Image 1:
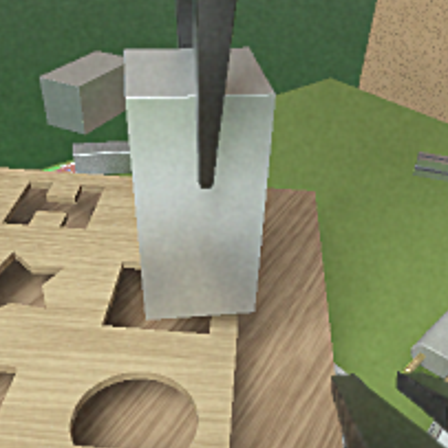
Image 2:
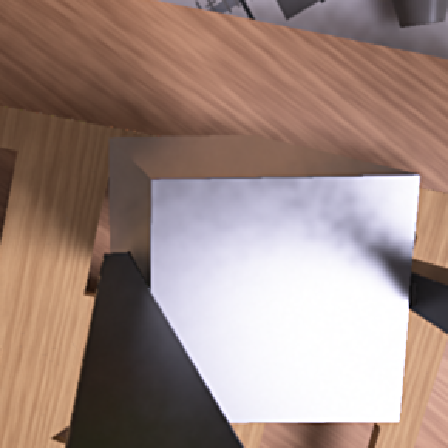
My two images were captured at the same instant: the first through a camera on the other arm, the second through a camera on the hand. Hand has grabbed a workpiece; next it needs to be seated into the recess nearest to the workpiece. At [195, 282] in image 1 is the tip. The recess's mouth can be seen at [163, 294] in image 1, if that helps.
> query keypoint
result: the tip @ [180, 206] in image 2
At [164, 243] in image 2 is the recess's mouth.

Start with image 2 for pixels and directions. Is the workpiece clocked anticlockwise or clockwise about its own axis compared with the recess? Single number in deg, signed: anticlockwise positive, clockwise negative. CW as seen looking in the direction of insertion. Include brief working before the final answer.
Across its tip, its midline runs from [109, 207] to [251, 205]
Matched to the recess, that would run from [110, 193] to [248, 220]
So it's rolled about 12° anticlockwise
So: 12
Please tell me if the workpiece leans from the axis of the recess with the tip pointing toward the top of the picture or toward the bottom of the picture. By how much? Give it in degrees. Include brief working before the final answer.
Tip at [180, 206]
50 mm back along its center line: [222, 248]
If it were straight, that would be at [224, 246]
The difference has a component of 2.4 px toward the bottom of the picture
At about 4.29 px/mm, that's 2.4 / 4.29 = 0.6 mm
Its back end leans asin(0.6 / 50) = 1° that way, so its tip points toward the top of the picture
So: up, 1°
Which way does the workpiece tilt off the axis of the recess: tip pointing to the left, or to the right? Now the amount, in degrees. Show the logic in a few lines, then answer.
Tip at [180, 206]
50 mm back along its center line: [222, 248]
If it were straight, that would be at [224, 246]
The difference has a component of 1.6 px to the left
At about 4.42 px/mm, that's 1.6 / 4.42 = 0.4 mm
Its back end leans asin(0.4 / 50) = 0° that way
So: 0°
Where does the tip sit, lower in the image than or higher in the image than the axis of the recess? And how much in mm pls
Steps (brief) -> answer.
Tip at [180, 206], recess at [164, 243]
Gap along the axis ≈ 8.7 mm
Pushed straight in, it lands at [174, 202]
Its miss has a component of 41.2 px toward the top of the picture
Scale that way ≈ 3.03 px/mm
Offset = 41.2 / 3.03 = 13.6 mm
So: higher, 13.6 mm
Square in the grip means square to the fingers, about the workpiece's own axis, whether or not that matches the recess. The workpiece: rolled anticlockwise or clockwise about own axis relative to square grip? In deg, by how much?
clockwise, 1°
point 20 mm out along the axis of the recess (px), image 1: [161, 258]
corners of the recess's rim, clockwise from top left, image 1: [123, 260], [217, 267], [209, 334], [101, 325]
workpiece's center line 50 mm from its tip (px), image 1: [194, 175]
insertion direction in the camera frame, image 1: [-0.03, 0.72, 0.69]
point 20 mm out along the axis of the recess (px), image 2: [176, 259]
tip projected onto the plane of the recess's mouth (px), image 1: [194, 297]
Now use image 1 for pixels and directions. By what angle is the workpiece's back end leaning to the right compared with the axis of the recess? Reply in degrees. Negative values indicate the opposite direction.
-1
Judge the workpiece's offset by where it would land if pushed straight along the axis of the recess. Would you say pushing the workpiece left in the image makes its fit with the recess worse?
No
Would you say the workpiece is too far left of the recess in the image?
No
